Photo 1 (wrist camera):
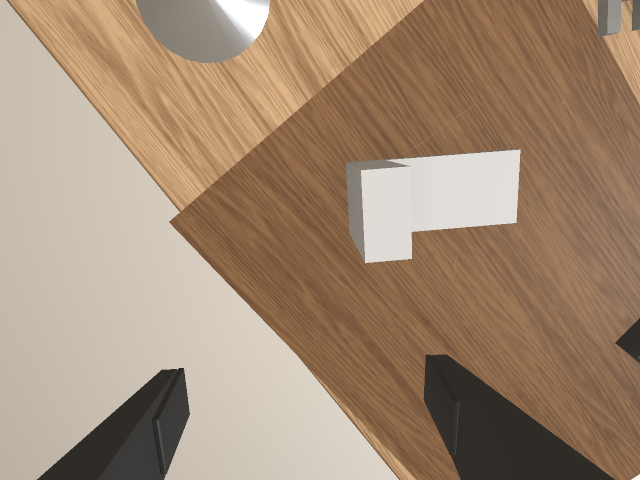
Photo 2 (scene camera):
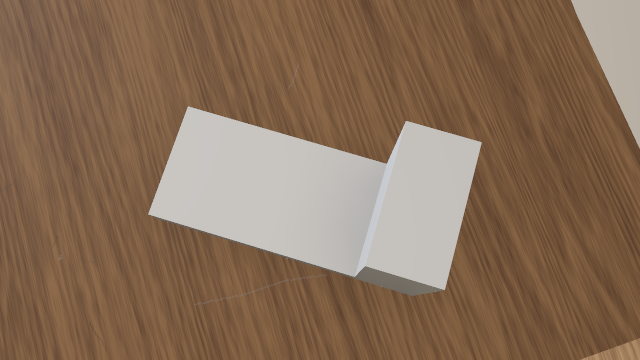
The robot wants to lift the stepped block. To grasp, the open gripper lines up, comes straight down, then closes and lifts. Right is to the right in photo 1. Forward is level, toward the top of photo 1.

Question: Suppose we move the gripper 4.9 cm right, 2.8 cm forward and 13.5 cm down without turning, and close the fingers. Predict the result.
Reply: It's held firmly, and lifts cleanly.

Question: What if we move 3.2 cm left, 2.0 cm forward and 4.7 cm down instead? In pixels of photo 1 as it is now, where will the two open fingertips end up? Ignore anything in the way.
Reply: [127, 265] and [303, 258]

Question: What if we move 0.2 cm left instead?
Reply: [180, 391] and [417, 377]

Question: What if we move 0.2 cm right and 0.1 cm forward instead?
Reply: [193, 387] and [430, 373]

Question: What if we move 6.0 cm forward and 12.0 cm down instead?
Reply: [239, 147] and [361, 143]

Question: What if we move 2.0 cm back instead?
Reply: [193, 454] and [419, 440]
